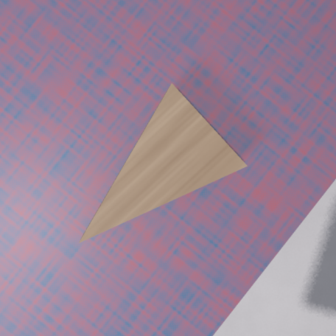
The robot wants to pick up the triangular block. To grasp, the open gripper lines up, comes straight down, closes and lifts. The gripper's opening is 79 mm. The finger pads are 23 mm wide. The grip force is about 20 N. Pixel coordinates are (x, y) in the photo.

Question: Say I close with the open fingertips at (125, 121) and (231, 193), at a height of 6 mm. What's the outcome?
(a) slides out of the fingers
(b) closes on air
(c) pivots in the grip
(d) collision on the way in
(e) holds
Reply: e
